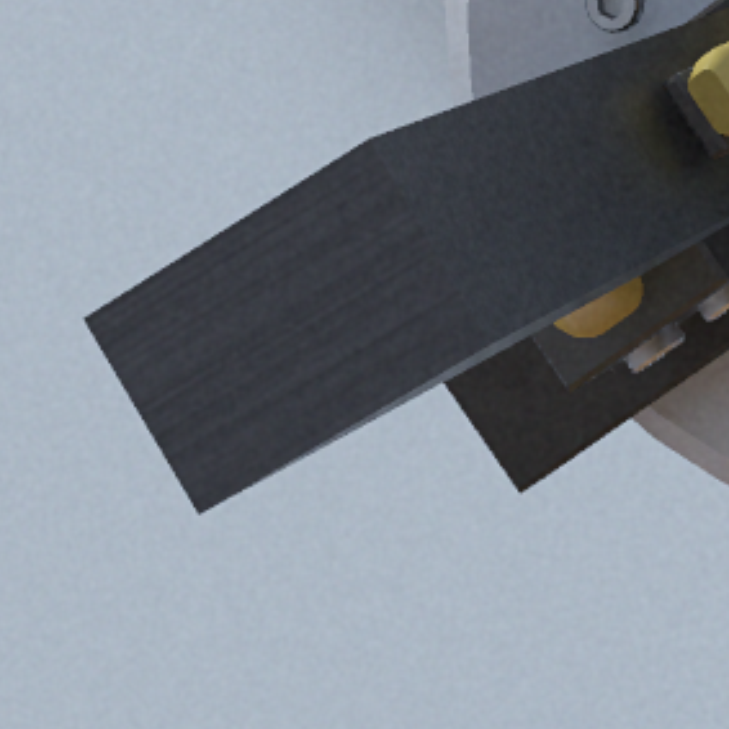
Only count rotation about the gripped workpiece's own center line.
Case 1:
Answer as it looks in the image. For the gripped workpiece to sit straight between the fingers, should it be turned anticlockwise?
Yes
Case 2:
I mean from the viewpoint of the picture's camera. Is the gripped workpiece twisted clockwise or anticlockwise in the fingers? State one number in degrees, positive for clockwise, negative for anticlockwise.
5
